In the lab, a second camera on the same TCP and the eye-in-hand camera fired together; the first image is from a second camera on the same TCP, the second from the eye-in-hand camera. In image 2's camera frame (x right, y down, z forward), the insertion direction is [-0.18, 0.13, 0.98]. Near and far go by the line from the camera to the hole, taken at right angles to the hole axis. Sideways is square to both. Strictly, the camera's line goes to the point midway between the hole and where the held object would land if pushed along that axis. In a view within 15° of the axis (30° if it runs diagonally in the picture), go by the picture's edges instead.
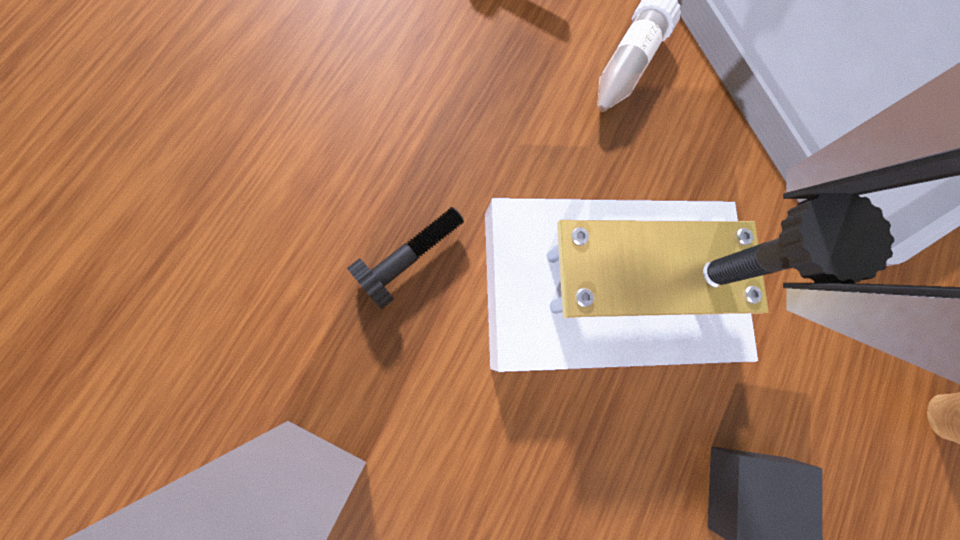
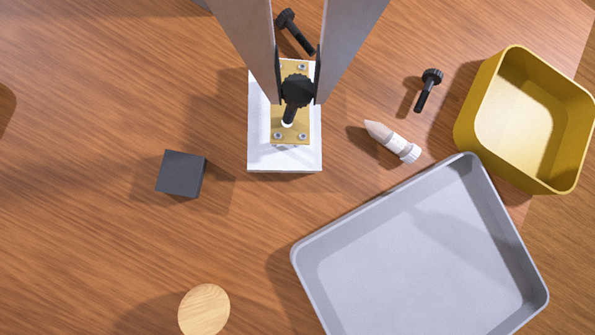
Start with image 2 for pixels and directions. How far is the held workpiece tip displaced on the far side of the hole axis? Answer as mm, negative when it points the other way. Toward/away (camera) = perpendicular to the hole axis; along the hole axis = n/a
0.7

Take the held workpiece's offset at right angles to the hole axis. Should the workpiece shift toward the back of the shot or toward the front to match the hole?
Toward the front

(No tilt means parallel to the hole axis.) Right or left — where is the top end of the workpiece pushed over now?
It is pushed over to the left.

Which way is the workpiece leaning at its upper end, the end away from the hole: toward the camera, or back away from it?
Back away from it

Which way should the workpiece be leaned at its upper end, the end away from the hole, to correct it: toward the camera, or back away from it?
Toward the camera

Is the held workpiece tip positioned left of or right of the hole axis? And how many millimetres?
0.4 mm left
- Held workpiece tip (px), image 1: (719, 272)
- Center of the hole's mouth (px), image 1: (716, 273)
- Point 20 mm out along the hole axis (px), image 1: (767, 260)
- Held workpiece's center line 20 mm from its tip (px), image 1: (764, 258)
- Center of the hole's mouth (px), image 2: (287, 121)
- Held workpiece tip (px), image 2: (287, 119)
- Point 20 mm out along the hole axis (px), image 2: (291, 112)
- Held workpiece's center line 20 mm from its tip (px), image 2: (291, 107)
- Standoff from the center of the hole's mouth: 2.5 mm
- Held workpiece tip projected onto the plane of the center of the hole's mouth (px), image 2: (287, 120)
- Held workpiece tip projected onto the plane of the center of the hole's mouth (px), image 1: (713, 273)
